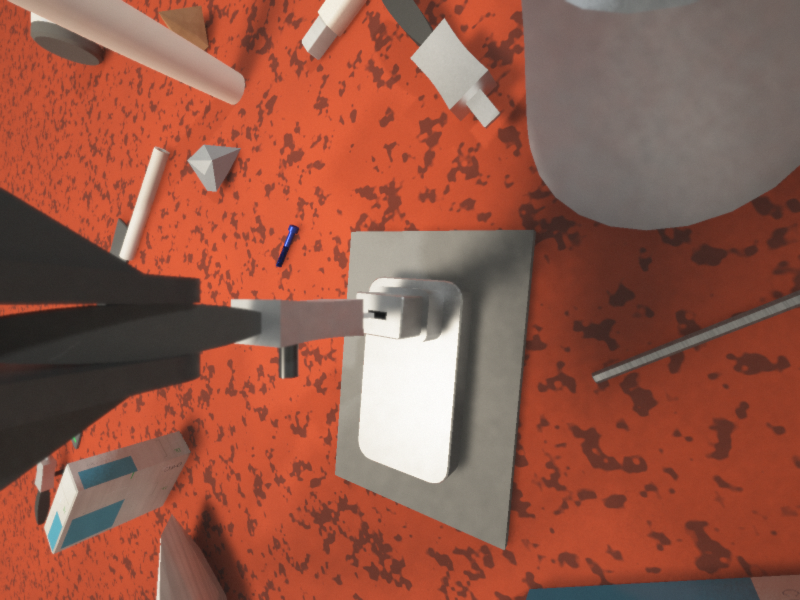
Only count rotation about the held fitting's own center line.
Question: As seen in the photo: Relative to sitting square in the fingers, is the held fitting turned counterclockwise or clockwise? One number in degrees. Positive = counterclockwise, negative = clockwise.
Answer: 0
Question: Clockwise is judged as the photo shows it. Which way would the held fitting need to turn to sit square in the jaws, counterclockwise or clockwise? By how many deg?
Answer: 0°
